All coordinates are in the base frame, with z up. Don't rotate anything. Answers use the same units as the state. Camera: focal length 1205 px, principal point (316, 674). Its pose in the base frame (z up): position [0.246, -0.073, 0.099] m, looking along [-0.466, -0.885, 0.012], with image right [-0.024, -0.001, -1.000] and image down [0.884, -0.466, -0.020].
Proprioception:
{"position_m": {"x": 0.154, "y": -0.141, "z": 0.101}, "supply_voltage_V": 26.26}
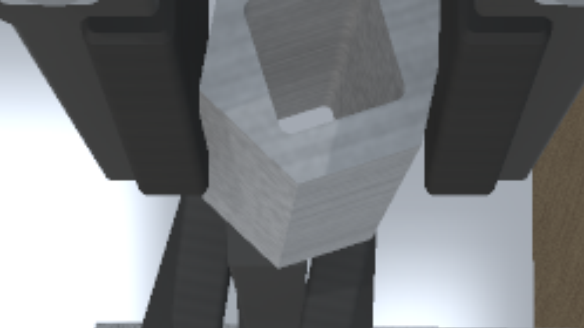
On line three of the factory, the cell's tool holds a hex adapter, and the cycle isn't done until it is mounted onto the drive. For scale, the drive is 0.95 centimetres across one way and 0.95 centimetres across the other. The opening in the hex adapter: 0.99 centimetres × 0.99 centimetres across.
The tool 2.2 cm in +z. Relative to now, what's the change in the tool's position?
{"x": 0.000, "y": 0.000, "z": 0.022}
